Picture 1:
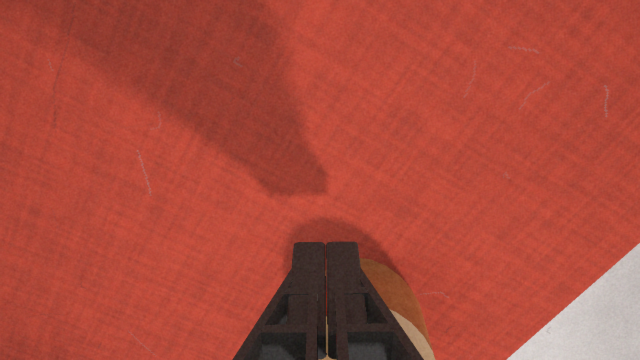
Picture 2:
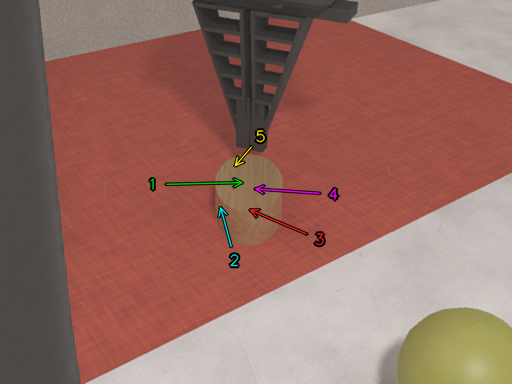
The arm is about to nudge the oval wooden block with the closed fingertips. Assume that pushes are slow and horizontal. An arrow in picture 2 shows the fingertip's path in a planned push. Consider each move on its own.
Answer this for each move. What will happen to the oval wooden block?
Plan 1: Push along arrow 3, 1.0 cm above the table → It slides, and turns clockwise by about 25° (seen from above).
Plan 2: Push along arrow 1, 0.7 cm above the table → It slides, and turns clockwise by about 35° (seen from above).
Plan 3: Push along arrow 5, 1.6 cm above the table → It slides, and turns counterclockwise by about 5° (seen from above).
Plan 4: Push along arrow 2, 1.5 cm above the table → It slides, and turns clockwise by about 10° (seen from above).
